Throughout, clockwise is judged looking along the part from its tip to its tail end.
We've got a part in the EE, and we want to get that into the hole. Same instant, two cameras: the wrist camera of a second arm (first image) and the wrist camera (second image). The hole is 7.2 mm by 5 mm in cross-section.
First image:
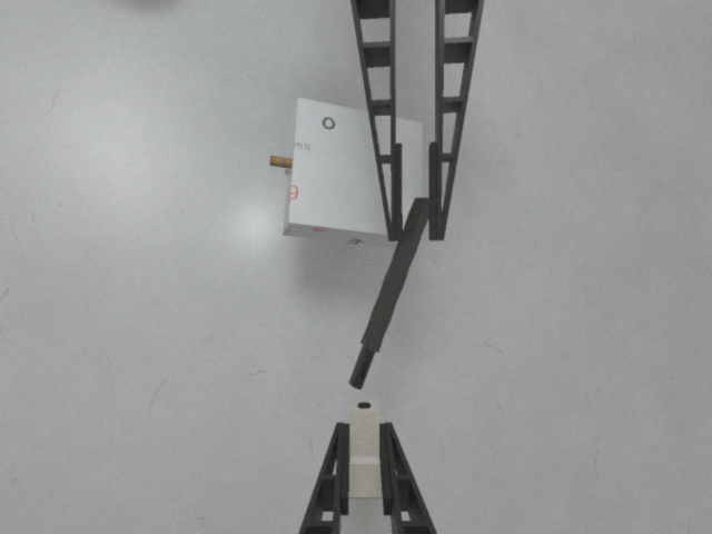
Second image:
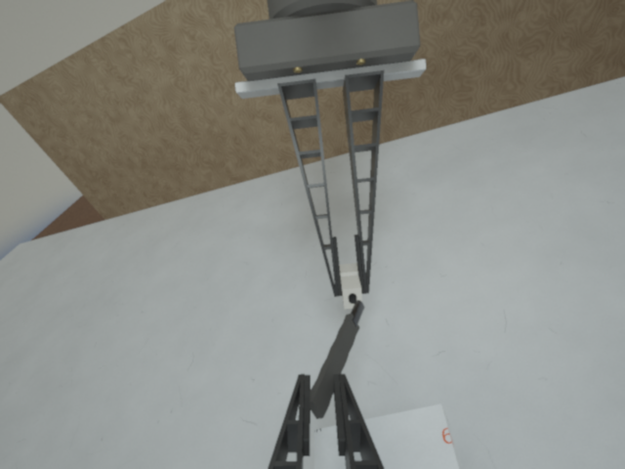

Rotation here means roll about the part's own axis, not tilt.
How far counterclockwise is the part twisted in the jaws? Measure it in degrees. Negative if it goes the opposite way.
-30
